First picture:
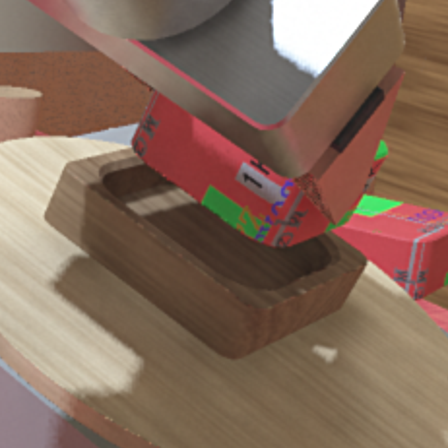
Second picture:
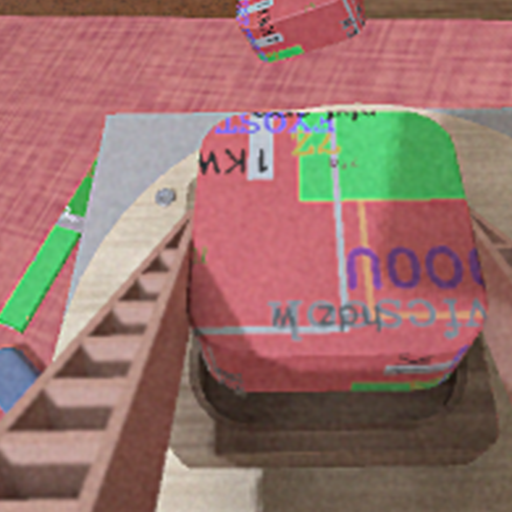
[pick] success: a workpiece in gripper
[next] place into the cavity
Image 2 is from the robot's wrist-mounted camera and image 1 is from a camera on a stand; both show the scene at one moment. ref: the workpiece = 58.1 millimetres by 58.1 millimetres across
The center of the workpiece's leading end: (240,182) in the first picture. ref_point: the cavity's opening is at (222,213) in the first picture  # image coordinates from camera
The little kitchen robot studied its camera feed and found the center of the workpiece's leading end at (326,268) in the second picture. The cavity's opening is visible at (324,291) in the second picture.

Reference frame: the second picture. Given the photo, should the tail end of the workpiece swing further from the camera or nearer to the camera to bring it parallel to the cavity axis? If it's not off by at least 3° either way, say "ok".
ok
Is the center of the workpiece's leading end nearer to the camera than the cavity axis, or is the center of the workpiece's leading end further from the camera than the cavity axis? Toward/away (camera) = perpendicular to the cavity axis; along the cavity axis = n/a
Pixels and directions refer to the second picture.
further
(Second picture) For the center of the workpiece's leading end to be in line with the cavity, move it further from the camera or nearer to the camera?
nearer
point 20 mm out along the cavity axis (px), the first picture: (251,157)
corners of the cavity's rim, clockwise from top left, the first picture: (87,172), (197,145), (348,252), (251,294)
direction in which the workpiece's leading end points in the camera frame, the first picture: [-0.36, 0.74, 0.57]
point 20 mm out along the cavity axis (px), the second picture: (327,256)
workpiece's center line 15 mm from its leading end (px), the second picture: (329,238)
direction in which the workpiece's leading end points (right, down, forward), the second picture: [0.01, 0.60, 0.80]
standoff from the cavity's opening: 11.1 mm
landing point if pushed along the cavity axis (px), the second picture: (325,286)
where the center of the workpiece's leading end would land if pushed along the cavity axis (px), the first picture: (224,213)
